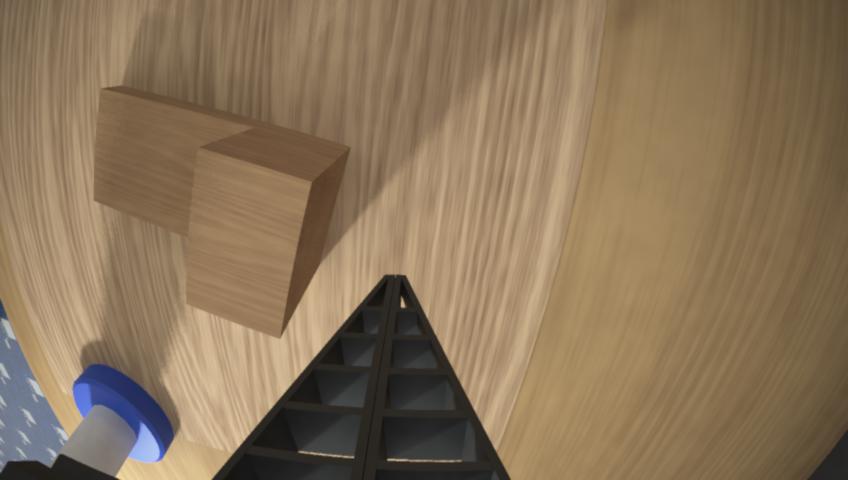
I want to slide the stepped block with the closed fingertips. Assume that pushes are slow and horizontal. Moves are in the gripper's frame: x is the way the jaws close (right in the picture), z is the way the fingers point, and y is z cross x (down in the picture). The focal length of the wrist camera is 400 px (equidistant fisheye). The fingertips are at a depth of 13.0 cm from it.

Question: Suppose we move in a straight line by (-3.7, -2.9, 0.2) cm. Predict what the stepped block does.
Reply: It slides, and turns counterclockwise by about 10° (seen from above).

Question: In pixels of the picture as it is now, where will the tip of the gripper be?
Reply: (276, 197)

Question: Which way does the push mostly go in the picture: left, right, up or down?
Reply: left

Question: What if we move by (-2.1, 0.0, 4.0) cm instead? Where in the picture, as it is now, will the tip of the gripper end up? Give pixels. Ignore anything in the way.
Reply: (352, 228)

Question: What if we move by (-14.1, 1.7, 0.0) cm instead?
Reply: (95, 298)
